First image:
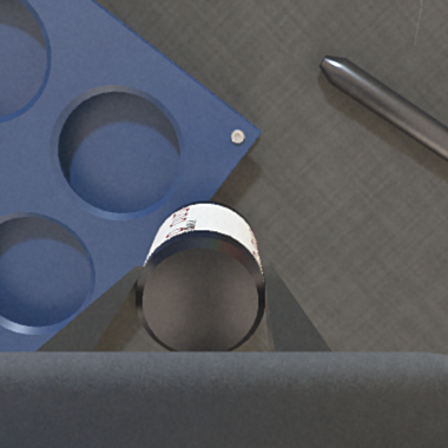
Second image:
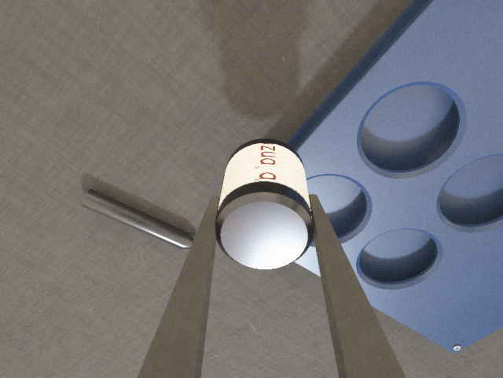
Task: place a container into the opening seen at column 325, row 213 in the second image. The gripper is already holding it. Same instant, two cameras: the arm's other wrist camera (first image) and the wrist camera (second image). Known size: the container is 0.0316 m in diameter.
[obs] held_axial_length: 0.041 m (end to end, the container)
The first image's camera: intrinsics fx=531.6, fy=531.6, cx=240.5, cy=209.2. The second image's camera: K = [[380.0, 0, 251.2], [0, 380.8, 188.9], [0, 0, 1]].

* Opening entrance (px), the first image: [117, 154]
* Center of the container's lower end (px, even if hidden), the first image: [206, 248]
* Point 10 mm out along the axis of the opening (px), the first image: [110, 158]
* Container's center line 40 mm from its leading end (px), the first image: [200, 300]
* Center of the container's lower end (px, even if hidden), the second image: [265, 171]
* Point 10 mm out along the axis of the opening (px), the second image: [328, 226]
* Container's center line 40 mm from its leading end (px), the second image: [264, 234]
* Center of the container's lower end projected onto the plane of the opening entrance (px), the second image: [264, 160]
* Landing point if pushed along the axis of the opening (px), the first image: [207, 240]

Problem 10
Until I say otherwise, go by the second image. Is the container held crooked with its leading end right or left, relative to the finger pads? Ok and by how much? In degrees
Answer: Right, 2 degrees

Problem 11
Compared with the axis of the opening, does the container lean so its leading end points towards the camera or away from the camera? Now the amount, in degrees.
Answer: Away, 2 degrees

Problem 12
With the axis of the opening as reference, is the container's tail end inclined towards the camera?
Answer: Yes

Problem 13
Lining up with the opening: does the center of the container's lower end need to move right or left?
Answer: Right

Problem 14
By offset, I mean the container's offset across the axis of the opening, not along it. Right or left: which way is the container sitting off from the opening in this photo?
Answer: left

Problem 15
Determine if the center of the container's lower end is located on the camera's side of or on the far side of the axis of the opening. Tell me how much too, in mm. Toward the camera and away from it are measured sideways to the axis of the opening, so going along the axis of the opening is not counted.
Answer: Camera's side, 32 mm

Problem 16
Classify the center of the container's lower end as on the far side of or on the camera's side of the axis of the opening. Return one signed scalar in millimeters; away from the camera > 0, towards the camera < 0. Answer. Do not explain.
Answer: -32

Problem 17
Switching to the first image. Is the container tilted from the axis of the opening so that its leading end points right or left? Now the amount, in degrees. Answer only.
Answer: Left, 1 degree
